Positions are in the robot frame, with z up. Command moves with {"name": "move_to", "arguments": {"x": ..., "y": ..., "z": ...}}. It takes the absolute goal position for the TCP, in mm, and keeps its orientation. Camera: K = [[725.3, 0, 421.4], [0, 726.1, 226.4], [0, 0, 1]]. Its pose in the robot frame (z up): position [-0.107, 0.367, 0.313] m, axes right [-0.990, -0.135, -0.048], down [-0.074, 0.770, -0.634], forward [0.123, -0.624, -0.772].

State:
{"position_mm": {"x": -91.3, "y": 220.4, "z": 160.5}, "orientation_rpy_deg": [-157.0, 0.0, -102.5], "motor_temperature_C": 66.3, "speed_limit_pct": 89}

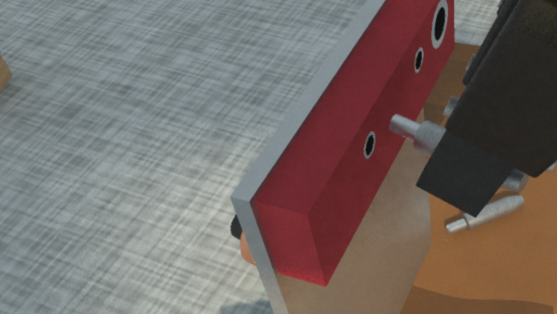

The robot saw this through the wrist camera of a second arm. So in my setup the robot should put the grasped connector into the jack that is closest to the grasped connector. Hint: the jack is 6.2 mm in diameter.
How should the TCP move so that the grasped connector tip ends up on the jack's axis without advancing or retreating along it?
{"name": "move_to", "arguments": {"x": -89.5, "y": 228.7, "z": 157.4}}
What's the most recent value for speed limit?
89%
